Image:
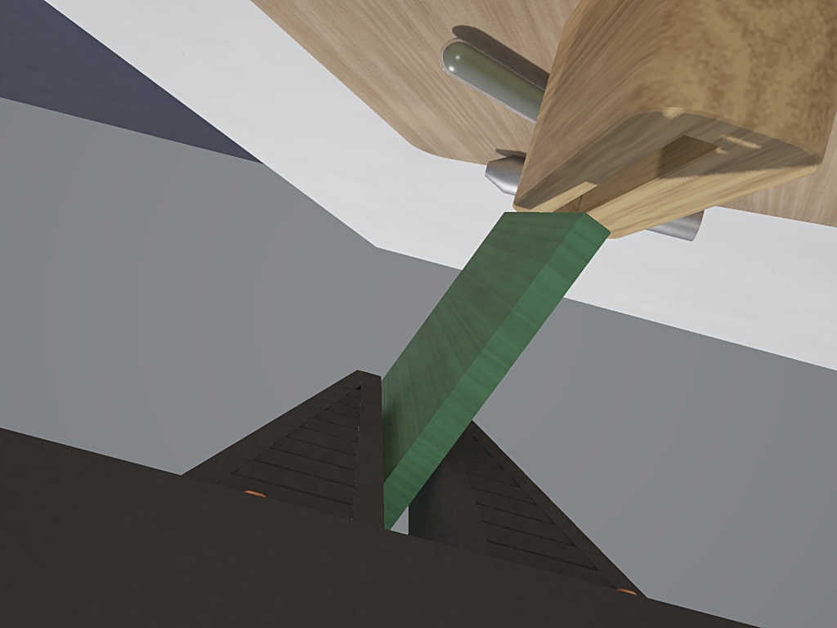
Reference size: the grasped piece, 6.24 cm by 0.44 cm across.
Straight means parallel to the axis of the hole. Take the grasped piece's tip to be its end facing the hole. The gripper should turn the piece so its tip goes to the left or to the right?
So the tip goes to the left.

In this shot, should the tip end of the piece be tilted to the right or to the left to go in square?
It should be tilted to the left.

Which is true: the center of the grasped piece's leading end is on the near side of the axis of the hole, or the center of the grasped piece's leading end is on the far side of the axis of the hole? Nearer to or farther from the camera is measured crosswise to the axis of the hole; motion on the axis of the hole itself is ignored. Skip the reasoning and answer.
Far side

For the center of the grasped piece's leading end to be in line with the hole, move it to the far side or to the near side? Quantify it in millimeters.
2.5 mm to the near side

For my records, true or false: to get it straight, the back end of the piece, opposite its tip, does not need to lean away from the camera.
True

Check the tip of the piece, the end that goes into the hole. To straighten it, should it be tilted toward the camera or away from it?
Away from it

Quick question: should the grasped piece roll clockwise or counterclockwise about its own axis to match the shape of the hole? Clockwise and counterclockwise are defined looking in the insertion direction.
Counterclockwise

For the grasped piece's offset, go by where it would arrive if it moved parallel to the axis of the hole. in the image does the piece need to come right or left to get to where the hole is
right

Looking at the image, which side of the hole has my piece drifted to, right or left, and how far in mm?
Left, 9.6 mm

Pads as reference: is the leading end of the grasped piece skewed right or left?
Right
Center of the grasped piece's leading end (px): (545, 219)
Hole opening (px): (615, 188)
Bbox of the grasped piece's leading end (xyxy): [504, 211, 611, 231]
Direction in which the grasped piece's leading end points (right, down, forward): [0.59, -0.81, -0.08]
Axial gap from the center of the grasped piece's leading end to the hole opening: 7.0 mm
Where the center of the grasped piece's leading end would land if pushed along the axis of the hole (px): (556, 178)
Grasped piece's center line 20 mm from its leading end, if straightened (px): (512, 334)
